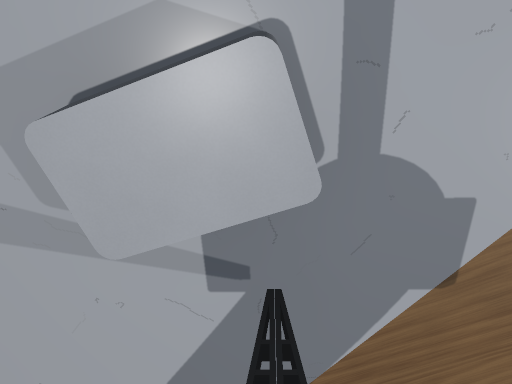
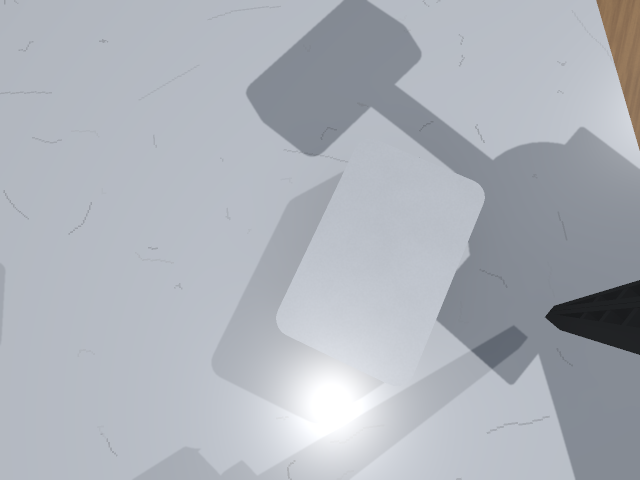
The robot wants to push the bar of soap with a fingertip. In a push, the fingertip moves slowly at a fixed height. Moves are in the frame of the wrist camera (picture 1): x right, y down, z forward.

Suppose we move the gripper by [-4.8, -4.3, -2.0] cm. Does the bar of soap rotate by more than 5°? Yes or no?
Yes
